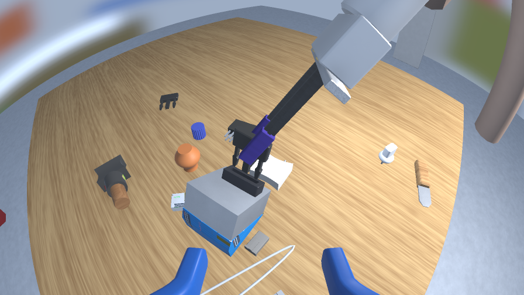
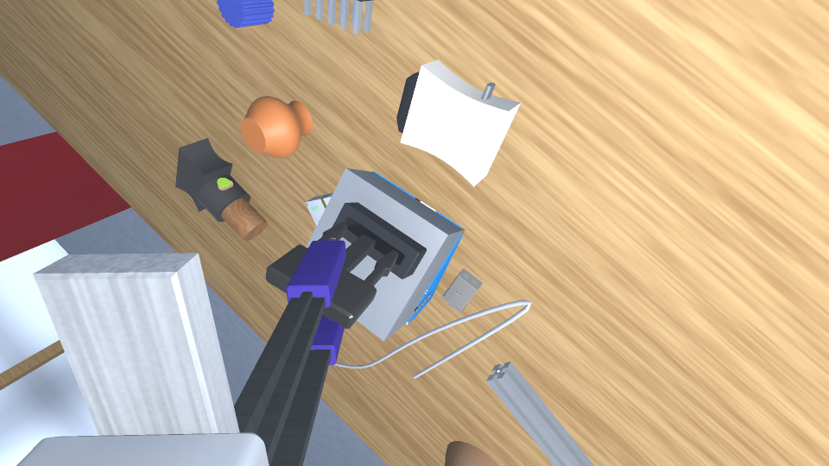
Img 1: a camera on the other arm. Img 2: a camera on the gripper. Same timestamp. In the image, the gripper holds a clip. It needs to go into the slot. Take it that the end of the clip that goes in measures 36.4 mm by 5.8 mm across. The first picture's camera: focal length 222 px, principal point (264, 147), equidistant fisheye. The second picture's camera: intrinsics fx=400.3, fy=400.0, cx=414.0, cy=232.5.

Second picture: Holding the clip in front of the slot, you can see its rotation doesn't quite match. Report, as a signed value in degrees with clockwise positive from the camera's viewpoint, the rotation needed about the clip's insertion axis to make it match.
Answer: +3 degrees
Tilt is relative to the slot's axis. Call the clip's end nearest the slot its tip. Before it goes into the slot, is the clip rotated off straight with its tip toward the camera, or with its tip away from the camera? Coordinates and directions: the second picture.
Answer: It's rotated with its tip toward the camera.
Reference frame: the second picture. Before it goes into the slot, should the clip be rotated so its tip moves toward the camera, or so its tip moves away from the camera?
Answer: It should be rotated so its tip moves away from the camera.
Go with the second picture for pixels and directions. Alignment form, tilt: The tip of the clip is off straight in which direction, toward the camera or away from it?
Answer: The tip is off straight by 9° toward the camera.
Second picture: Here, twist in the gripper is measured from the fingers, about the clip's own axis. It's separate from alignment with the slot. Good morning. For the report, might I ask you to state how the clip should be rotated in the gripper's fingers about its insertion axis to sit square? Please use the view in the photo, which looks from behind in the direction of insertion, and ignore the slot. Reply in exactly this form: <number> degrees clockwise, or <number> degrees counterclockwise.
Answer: 22 degrees counterclockwise
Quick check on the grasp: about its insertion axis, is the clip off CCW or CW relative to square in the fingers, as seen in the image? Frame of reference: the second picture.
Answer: CW
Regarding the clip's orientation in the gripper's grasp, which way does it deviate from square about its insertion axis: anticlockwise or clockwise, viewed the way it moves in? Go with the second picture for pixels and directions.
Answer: Clockwise
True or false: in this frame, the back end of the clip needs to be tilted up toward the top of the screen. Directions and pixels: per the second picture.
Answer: True
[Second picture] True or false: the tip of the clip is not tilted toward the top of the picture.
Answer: False
